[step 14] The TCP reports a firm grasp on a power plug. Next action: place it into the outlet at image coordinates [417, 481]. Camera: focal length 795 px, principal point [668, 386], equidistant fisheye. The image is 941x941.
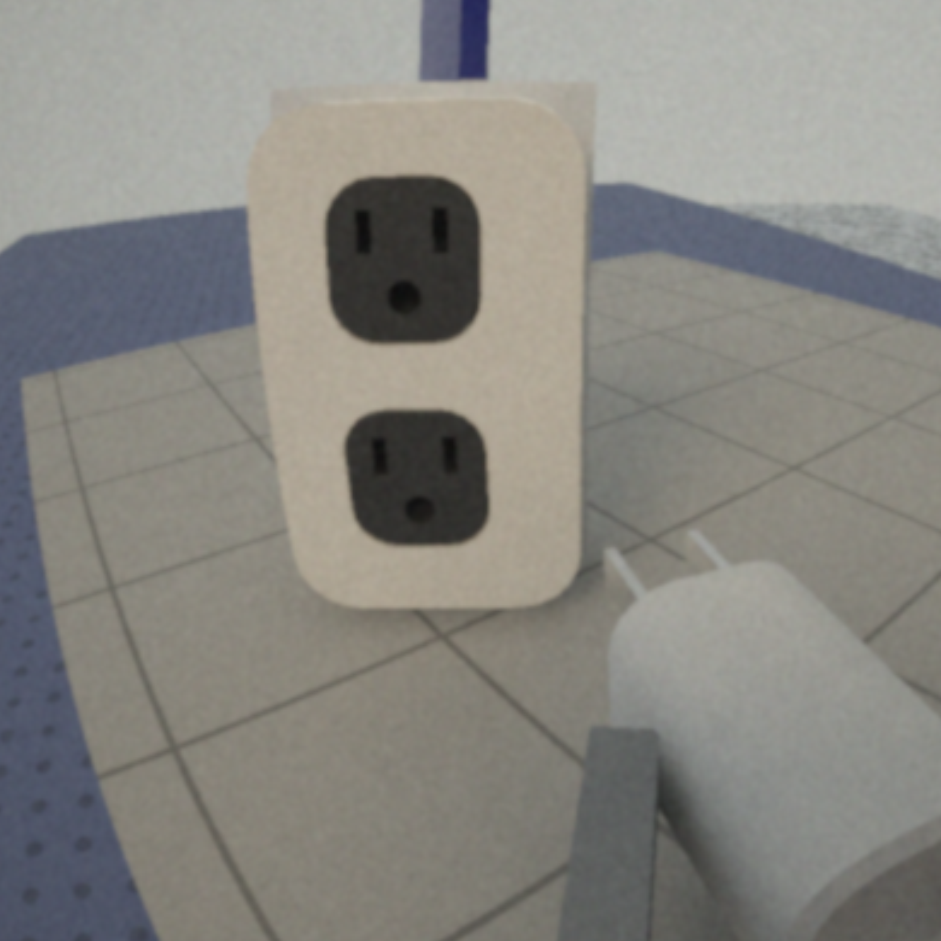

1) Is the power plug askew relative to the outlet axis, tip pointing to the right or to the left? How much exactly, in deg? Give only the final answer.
left, 15°
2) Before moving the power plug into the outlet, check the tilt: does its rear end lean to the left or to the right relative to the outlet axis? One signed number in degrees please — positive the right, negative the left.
15
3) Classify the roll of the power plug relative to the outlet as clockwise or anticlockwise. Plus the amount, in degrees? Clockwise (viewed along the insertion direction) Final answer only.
anticlockwise, 2°
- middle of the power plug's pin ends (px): [649, 585]
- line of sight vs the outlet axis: 29°
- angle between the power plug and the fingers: 26°
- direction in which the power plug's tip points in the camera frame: [-0.42, -0.35, 0.84]
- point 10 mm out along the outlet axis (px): [410, 509]
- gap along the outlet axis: 32 mm
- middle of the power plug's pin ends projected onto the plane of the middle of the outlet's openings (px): [625, 483]
